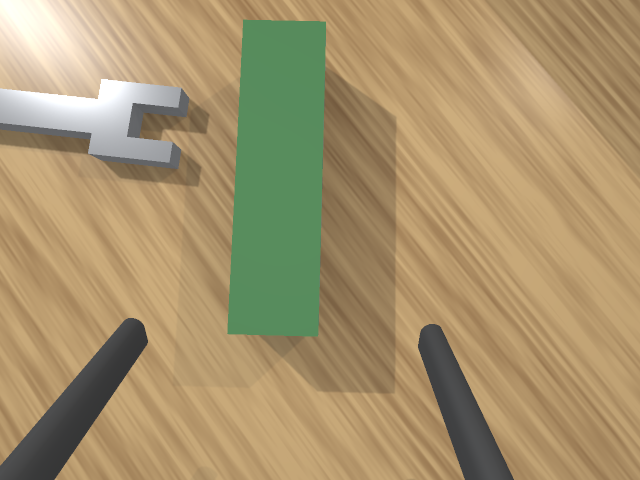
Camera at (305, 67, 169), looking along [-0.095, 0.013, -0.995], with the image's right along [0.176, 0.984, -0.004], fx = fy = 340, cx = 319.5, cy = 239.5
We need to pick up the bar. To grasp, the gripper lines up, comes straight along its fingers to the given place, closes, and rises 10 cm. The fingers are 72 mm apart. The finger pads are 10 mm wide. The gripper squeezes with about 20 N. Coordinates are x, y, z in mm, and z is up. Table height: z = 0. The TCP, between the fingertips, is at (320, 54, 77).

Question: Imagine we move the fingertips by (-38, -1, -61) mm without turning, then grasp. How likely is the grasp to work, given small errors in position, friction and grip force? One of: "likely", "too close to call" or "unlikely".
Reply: likely

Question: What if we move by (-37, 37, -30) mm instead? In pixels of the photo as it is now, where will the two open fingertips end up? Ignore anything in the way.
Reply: (274, 196) and (473, 200)

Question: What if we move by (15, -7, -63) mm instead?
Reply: (207, 344) and (369, 347)
